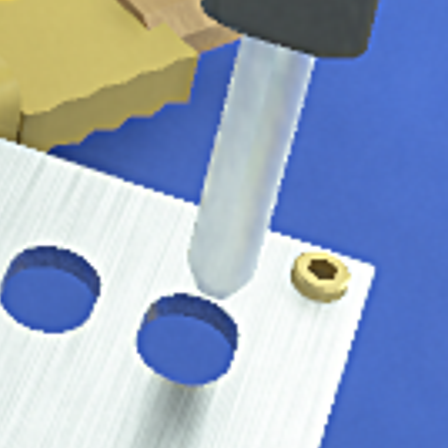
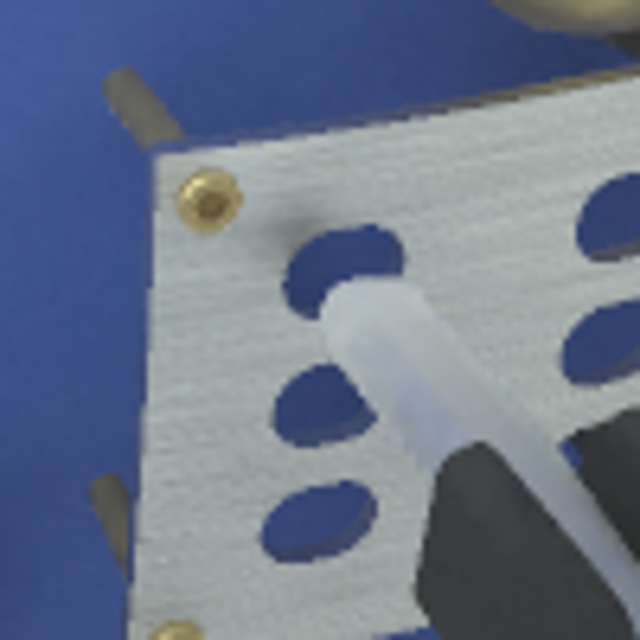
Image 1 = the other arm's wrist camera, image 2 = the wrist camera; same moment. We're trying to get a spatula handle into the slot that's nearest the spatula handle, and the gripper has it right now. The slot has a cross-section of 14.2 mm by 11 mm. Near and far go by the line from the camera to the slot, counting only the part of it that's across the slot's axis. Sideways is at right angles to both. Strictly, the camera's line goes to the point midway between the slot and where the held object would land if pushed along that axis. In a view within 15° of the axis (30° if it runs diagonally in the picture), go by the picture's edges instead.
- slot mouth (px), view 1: (187, 338)
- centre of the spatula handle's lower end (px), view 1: (217, 278)
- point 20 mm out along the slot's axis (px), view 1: (220, 212)
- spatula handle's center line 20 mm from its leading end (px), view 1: (252, 147)
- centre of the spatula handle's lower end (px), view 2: (353, 298)
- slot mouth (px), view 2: (344, 273)
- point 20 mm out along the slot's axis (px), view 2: (416, 356)
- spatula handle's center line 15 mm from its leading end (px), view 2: (408, 364)
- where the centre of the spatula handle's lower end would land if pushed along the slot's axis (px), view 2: (326, 266)
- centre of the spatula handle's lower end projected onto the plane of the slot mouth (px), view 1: (203, 329)

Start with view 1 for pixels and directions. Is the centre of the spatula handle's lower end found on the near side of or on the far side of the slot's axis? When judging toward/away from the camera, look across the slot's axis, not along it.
far side

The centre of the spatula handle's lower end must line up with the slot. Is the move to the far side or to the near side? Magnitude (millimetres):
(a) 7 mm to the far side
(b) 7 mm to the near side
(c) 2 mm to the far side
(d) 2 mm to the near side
d

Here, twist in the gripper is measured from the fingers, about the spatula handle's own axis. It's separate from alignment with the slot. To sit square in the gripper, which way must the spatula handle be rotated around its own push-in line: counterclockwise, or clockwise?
It must be rotated clockwise, by 5 degrees.

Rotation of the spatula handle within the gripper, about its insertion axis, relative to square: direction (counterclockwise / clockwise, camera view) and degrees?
counterclockwise, 5°

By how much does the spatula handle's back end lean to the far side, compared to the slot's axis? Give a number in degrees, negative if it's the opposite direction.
0

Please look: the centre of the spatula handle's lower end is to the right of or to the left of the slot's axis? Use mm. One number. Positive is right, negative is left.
1

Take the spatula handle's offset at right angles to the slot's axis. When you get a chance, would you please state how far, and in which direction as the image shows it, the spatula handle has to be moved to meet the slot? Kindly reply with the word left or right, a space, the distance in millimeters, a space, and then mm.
left 1 mm

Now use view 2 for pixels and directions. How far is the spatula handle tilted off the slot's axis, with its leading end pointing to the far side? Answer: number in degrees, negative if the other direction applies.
0
